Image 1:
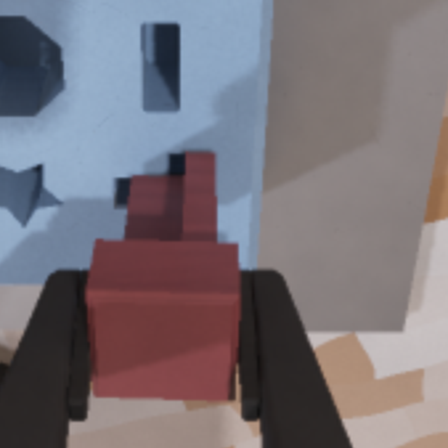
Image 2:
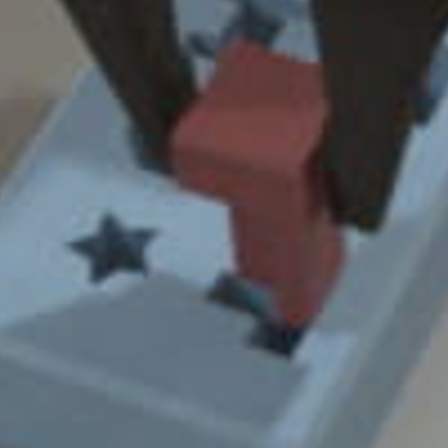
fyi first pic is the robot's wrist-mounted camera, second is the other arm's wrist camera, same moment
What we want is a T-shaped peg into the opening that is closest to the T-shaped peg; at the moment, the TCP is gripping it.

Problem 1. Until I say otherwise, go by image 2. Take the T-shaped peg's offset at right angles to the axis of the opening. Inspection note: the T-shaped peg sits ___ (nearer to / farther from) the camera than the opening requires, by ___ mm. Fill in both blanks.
Farther from, 1.8 mm

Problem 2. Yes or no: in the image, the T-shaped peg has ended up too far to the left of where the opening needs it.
No

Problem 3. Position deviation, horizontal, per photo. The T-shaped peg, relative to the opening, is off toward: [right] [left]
Right
